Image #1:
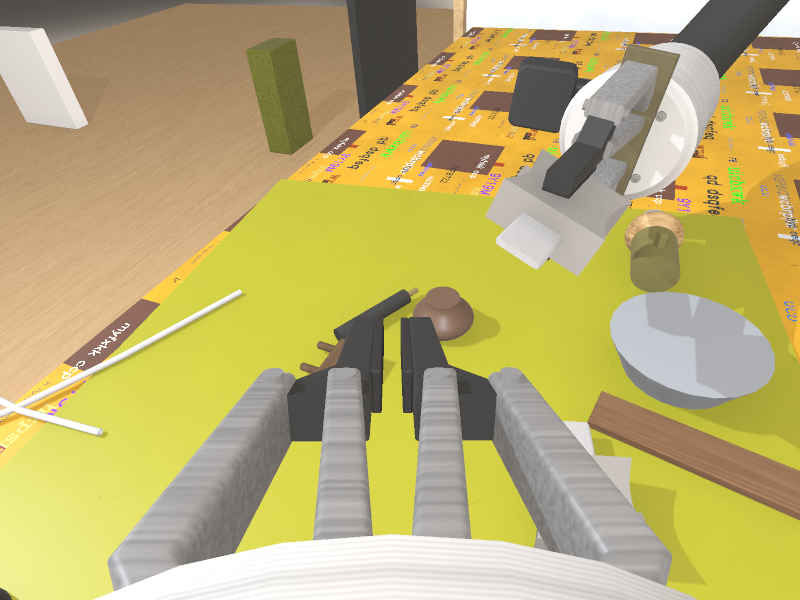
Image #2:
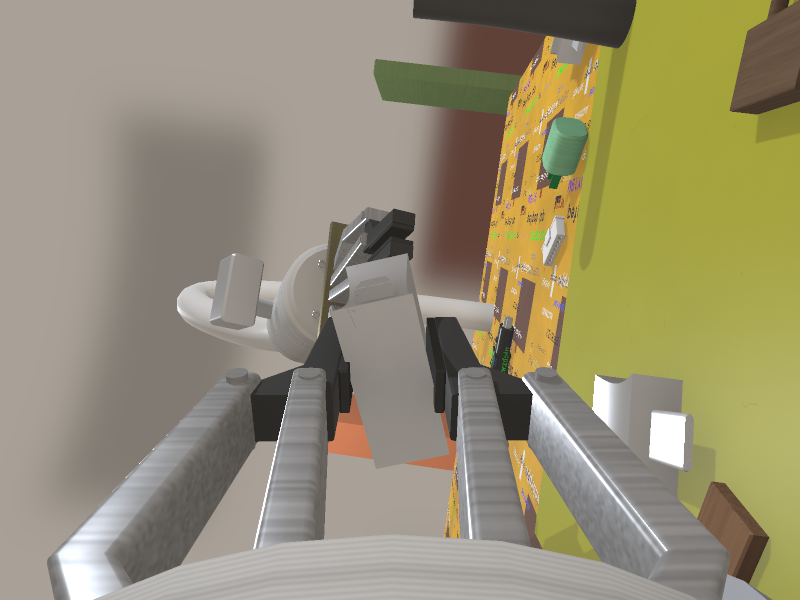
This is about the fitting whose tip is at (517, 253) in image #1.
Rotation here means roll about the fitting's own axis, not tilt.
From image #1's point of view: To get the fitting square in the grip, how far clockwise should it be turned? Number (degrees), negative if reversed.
-13
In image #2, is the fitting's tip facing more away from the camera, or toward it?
away
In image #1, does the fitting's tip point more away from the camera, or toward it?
toward
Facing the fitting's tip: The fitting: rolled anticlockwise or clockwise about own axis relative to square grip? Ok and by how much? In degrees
13 degrees clockwise
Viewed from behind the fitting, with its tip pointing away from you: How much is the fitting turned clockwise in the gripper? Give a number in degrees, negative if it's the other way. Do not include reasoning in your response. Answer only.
-13
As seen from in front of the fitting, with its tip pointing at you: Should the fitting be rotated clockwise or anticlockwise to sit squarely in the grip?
anticlockwise
